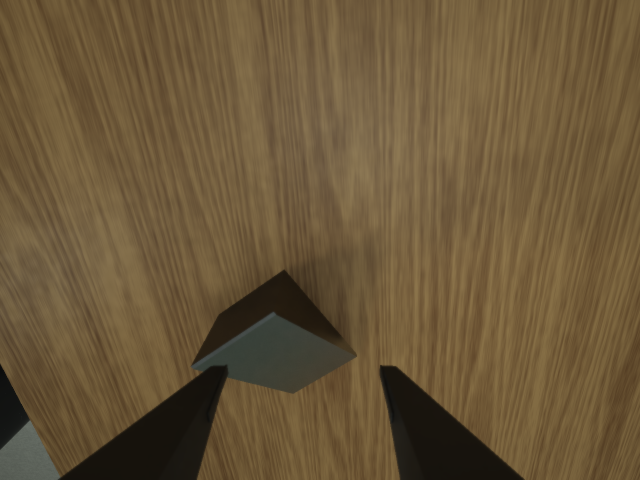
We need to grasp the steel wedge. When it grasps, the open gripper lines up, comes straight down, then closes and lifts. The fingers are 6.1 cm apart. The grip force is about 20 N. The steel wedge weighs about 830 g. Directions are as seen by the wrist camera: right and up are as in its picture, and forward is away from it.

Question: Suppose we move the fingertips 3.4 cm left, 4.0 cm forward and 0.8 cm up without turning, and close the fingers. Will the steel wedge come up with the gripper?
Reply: No.

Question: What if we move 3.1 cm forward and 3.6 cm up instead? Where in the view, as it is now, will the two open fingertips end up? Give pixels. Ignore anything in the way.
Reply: (246, 270) and (367, 270)

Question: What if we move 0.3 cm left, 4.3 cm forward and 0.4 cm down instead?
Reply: (245, 344) and (358, 344)

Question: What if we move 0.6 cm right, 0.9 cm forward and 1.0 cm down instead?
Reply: (248, 384) and (389, 384)
